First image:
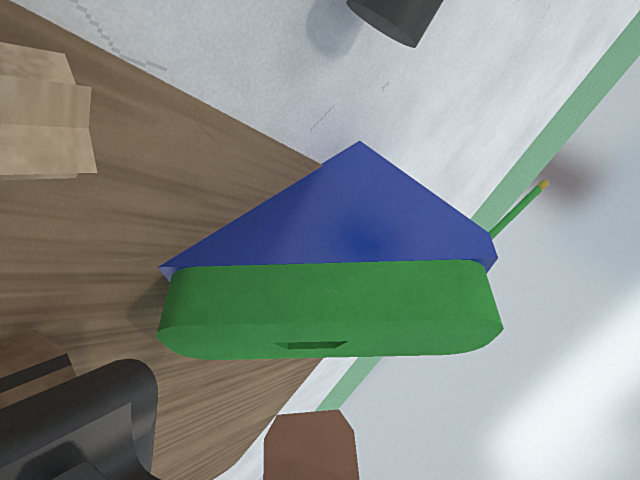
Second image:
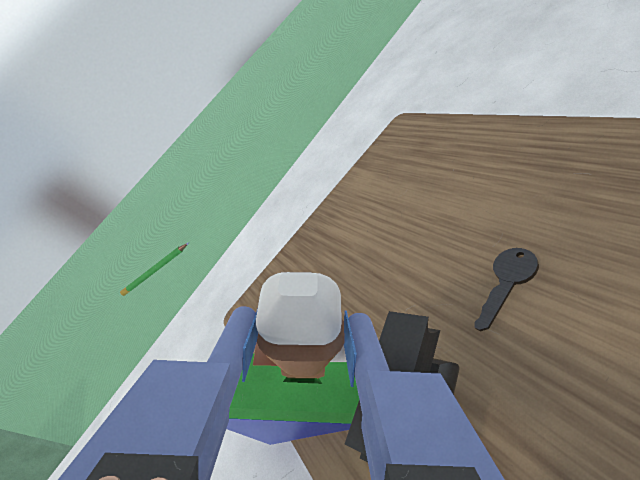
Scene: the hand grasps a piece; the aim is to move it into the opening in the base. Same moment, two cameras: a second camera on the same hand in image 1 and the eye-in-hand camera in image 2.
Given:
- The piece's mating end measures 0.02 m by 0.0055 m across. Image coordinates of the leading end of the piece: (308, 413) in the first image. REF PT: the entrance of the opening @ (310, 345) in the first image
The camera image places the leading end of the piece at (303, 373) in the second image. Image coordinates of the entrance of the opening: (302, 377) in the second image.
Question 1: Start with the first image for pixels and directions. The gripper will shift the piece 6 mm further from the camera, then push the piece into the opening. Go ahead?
Not yet. Tilt the piece's tail end 4° to the left, pivoting on its tip. Then make that move, and guide it straight in.
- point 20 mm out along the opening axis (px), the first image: (310, 426)
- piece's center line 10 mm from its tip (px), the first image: (311, 463)
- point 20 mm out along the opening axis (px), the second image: (304, 360)
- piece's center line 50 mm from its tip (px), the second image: (300, 319)
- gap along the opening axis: 18 mm
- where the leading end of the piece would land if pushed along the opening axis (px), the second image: (302, 388)
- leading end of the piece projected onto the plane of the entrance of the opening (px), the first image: (309, 338)
